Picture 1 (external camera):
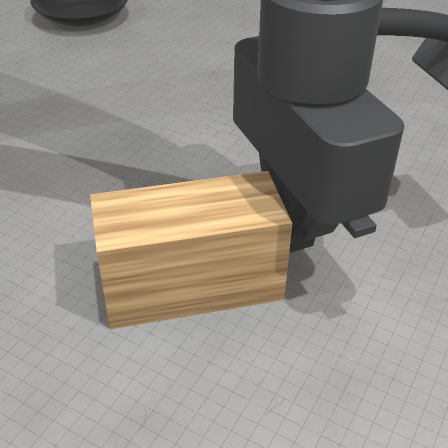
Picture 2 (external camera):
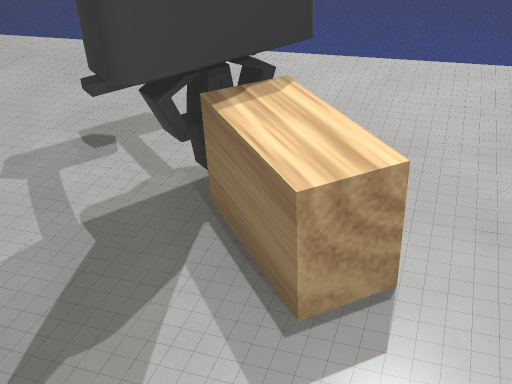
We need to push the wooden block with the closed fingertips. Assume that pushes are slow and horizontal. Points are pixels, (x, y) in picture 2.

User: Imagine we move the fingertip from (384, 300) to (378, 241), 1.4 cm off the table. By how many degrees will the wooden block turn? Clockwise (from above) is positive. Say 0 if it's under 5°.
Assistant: -17
